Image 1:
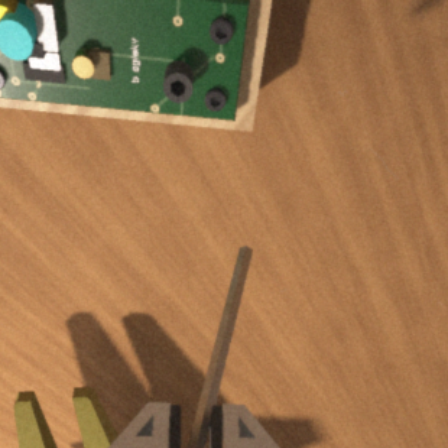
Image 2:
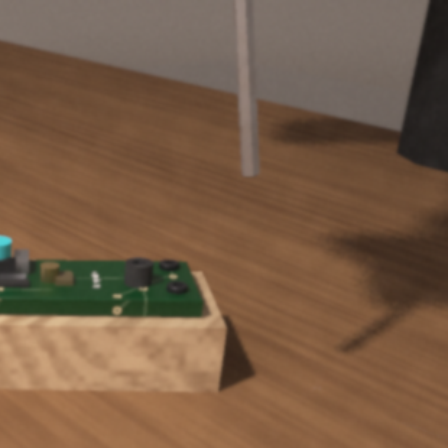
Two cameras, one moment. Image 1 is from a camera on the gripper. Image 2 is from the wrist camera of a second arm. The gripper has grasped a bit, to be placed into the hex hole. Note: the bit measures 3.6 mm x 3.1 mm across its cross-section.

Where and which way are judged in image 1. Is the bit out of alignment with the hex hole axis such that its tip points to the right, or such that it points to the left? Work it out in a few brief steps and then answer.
Tip at [246, 251]
50 mm back along its center line: [202, 422]
If it were straight, that would be at [247, 431]
The difference has a component of 45.5 px to the left
At about 5.14 px/mm, that's 45.5 / 5.14 = 8.9 mm
Its back end leans asin(8.9 / 50) = 10° that way, so its tip points to the right
Final answer: Right

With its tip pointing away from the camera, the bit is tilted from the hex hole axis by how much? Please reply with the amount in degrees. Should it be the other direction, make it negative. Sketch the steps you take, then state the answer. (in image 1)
If it were straight, the bit would be seen about 42° from end-on
It's seen about 41° from end-on
Its back end leans 42 - 41 = 1° nearer to the camera, so its tip points further from the camera
Final answer: 1

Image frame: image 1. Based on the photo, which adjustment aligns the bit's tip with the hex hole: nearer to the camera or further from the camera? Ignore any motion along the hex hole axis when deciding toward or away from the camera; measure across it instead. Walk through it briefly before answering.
Image 1: tip at [246, 251], hex hole at [177, 88]
Image 2: tip at [250, 175], hex hole at [139, 262]
Let g be the gap along the axis, d the offset away from image 1's camera, and s the offset to the right in image 1
s ≈ 17.2 mm
In image 1 it looks 30.9 mm out along the axis: 0.49 g + 0.87 d - 0.1 s = 30.9
In image 2 it looks 18.7 mm out along the axis: 0.94 g - 0.34 d + 0.06 s = 18.7
Solving: g = 26.9 mm, d = 22.4 mm
Final answer: Nearer
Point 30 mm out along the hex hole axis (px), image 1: [170, 171]
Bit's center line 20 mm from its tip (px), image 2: [246, 72]
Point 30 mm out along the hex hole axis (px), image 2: [150, 134]
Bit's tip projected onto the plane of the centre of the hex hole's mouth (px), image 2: [233, 298]
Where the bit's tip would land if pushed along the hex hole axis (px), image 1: [245, 179]
